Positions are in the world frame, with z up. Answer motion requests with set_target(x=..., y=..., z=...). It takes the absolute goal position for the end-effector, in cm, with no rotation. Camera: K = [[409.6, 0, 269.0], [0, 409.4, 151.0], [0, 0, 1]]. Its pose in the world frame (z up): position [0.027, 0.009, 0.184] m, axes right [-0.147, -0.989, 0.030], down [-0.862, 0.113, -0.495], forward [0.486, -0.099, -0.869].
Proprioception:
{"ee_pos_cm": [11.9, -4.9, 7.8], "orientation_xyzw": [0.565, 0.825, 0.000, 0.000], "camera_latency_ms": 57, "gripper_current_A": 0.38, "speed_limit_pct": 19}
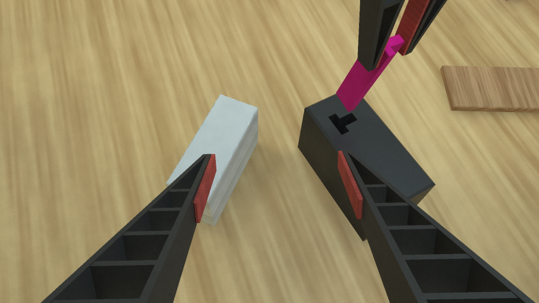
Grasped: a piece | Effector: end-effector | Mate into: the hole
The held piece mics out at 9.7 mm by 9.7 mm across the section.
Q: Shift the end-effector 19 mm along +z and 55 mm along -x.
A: set_target(x=6.4, y=-4.9, z=9.7)

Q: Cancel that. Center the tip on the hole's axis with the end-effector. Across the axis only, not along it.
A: set_target(x=11.8, y=-4.9, z=7.8)
